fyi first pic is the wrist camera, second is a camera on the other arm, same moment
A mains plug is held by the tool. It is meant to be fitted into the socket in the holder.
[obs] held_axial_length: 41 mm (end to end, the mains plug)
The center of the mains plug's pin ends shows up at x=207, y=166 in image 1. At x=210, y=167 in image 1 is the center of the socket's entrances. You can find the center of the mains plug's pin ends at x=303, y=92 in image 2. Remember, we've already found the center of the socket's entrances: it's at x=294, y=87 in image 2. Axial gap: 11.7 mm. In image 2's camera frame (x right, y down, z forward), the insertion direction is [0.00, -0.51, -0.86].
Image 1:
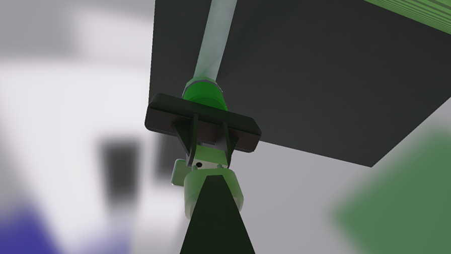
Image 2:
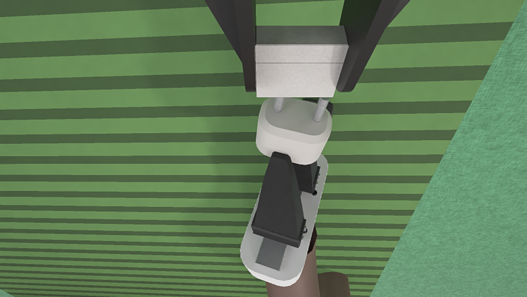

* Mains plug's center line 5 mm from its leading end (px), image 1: x=207, y=170
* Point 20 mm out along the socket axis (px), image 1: x=211, y=183
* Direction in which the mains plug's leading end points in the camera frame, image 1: [-0.20, -0.47, 0.86]
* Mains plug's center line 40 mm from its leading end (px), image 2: x=288, y=142
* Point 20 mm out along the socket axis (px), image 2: x=290, y=118
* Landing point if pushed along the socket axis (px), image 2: x=306, y=72
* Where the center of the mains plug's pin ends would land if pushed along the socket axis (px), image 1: x=206, y=157

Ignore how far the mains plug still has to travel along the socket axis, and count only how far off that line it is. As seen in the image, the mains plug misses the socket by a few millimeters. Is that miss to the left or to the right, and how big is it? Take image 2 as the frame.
To the right, 4.0 mm

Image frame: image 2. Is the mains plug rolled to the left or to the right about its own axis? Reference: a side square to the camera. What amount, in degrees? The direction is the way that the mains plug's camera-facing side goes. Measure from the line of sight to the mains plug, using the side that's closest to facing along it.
Right, 4°

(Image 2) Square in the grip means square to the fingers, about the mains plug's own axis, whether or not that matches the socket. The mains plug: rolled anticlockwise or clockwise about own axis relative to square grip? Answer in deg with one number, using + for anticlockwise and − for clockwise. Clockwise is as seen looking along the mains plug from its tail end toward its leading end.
-6

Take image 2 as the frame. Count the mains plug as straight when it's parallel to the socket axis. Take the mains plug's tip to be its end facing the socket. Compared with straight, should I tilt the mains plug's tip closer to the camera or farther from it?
Closer to the camera.

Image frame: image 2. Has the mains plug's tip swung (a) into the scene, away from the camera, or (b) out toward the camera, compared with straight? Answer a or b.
a

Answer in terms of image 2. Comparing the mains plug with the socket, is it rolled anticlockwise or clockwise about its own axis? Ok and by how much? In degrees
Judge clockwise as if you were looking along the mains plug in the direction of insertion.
Anticlockwise, 13°

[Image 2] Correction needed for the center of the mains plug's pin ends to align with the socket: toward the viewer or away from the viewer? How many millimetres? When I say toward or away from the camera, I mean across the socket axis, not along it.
Toward, 8.8 mm

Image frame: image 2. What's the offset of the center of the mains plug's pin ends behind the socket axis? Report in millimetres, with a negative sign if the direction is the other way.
+8.8

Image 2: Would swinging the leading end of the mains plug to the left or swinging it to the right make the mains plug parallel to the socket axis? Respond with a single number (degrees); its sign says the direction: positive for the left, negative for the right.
+5

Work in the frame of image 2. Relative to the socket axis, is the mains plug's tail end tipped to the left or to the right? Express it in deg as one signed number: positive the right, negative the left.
-5

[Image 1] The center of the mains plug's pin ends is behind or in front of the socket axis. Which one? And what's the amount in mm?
In front, 9.4 mm

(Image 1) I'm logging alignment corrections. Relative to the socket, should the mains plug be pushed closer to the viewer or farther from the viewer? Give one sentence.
It should be pushed farther from the viewer.

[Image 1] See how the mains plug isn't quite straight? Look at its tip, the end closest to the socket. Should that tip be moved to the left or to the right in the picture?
Right

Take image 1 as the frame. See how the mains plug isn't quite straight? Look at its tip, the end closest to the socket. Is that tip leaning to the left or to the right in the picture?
Left
